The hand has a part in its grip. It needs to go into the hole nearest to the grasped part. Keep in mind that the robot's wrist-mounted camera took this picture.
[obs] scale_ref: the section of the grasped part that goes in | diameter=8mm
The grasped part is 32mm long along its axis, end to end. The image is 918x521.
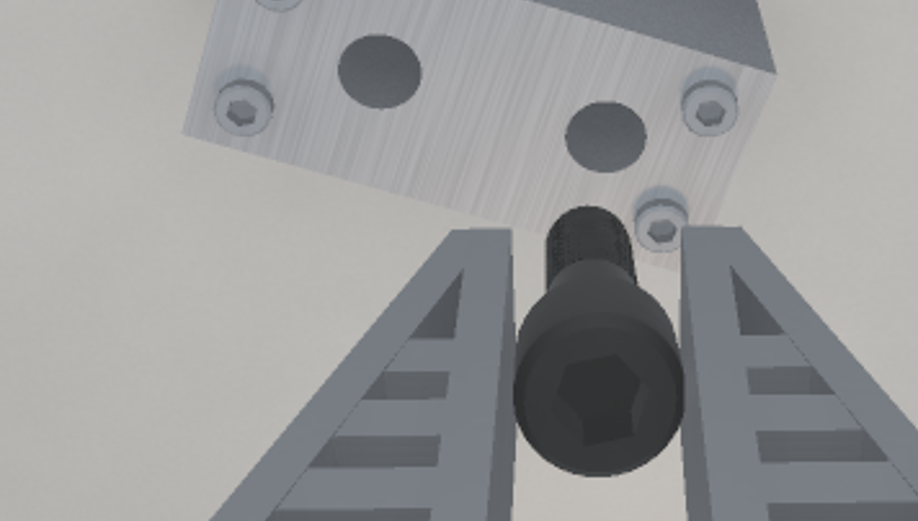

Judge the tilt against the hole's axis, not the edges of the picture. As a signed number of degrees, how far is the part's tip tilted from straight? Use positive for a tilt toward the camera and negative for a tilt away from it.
-14°
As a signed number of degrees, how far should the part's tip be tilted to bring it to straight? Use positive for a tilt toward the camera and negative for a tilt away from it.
+14°
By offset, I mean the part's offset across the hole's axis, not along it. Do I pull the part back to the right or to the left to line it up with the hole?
right
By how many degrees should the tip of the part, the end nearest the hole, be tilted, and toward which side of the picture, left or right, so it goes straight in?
2° to the right
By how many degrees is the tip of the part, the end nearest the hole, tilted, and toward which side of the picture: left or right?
2° to the left
